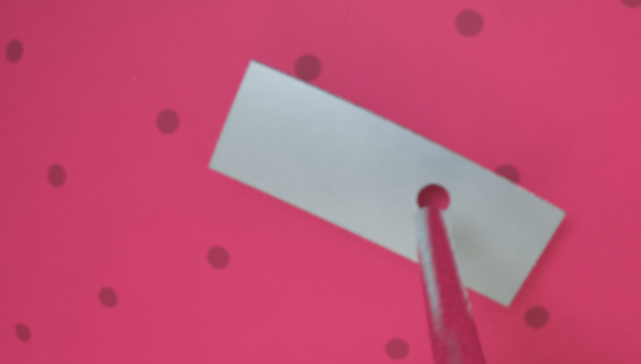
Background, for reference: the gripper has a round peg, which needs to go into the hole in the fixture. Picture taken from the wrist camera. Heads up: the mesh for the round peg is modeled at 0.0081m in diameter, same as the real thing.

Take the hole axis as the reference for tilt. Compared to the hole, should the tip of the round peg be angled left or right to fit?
Right.

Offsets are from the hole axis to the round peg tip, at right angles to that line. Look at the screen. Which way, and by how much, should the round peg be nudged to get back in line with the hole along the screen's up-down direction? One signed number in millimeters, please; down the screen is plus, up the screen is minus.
+1.1 mm

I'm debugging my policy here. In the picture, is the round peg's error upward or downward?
Upward

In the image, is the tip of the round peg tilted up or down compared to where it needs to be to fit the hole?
up

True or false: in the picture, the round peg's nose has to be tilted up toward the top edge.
False
